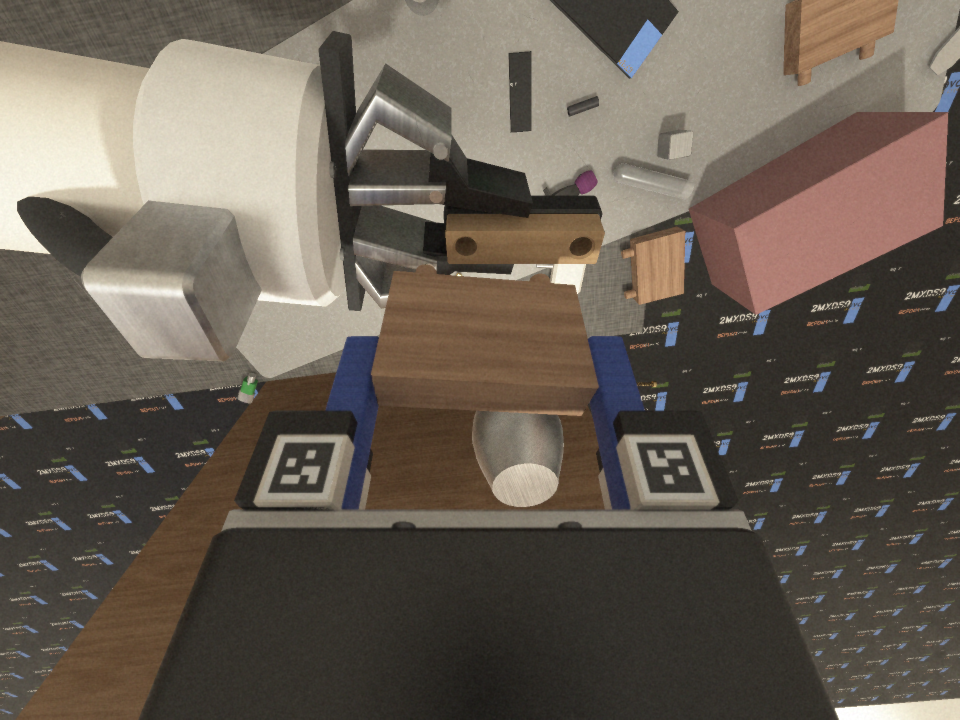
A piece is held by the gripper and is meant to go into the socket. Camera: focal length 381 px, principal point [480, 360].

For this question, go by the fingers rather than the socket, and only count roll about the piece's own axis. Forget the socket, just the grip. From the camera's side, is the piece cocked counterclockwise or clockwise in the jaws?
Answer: clockwise
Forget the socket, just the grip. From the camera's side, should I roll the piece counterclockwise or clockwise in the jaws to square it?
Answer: counterclockwise
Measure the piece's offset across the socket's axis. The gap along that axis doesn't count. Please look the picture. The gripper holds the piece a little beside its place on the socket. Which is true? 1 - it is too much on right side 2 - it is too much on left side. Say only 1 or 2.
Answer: 2
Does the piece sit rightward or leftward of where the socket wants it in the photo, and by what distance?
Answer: Leftward, 16 mm
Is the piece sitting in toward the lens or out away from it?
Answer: out
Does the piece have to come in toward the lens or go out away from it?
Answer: in
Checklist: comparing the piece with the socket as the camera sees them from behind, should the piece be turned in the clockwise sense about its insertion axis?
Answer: No
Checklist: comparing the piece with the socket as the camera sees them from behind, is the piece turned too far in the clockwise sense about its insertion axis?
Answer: Yes
